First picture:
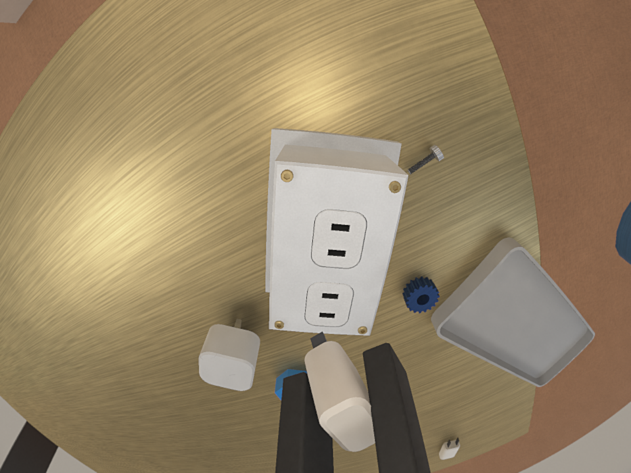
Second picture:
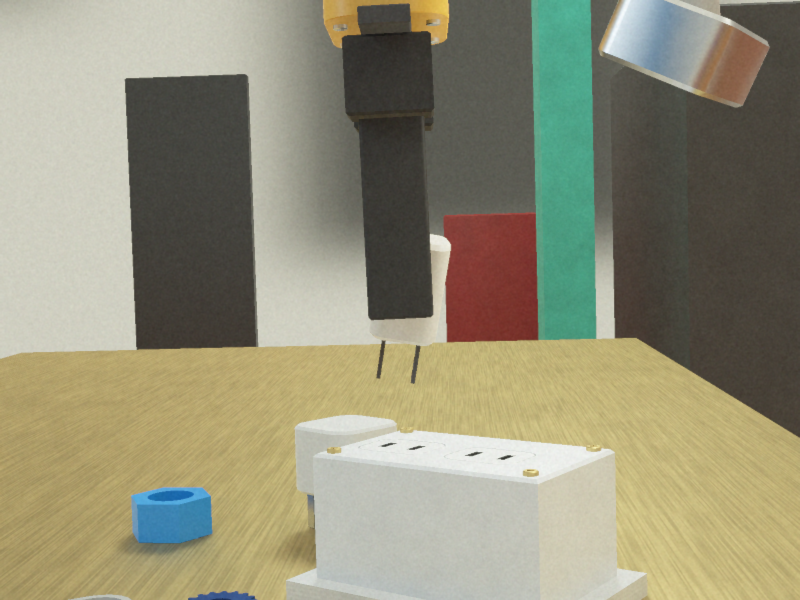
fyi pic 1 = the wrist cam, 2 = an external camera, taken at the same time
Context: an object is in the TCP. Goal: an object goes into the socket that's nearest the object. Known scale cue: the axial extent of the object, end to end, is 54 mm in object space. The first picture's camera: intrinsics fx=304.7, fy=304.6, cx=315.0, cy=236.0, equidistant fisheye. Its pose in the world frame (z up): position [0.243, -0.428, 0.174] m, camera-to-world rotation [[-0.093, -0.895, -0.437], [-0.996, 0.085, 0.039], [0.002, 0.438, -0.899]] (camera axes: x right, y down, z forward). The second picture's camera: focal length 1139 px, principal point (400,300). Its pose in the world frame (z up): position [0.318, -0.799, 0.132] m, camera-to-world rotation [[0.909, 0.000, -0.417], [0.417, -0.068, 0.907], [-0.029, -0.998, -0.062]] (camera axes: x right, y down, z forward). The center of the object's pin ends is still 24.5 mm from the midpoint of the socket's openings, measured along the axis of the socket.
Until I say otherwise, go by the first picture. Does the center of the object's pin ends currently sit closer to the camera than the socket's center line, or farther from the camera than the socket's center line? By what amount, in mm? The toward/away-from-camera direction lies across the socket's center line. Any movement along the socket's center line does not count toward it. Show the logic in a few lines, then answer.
The first picture: tip at (323,345), socket at (328,306)
The second picture: tip at (395,378), socket at (401,446)
Let g be the gap along the axis, d the offset away from the first picture's camera, and s the offset to the right in the first picture
s ≈ -3.1 mm
In the first picture it looks 18.0 mm out along the axis: 0.63 g + 0.78 d + 0.01 s = 18.0
In the second picture it looks 24.8 mm out along the axis: 0.98 g + 0.09 d - 0.17 s = 24.8
Solving: g = 24.5 mm, d = 3.4 mm
Answer: 3.4 mm farther
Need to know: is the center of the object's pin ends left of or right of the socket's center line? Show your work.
Tip at (323,345), socket at (328,306)
Gap along the axis ≈ 24.5 mm
Pushed straight in, it lands at (322,311)
Its miss has a component of 6.1 px left
Scale that way ≈ 1.97 px/mm
Offset = 6.1 / 1.97 = 3.1 mm
Answer: Left
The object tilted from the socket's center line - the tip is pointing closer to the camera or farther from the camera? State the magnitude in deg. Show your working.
If it were straight, the object would be seen about 47° from end-on
It's seen about 32° from end-on
Its back end leans 47 - 32 = 15° closer to the camera, so its tip points farther from the camera
Answer: 15° farther
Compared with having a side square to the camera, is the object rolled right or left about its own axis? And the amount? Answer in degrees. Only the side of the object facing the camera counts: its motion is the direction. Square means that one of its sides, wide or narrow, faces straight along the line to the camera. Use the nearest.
12° left
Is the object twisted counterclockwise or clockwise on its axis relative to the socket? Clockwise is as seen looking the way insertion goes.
Counterclockwise
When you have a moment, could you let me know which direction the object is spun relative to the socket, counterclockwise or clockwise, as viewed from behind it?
Counterclockwise
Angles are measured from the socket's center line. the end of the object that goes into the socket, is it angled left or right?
left
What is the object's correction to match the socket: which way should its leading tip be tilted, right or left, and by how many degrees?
Right, 10 degrees
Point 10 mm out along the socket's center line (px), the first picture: (329,318)
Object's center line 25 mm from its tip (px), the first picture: (335,377)
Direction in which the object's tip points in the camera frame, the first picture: [-0.15, -0.16, 0.97]
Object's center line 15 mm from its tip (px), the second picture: (401,340)
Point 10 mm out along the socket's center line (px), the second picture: (401,419)
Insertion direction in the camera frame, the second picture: [0.03, 1.00, 0.06]
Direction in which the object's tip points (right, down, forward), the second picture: [-0.14, 0.93, 0.33]
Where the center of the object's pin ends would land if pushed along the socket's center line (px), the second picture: (397,444)
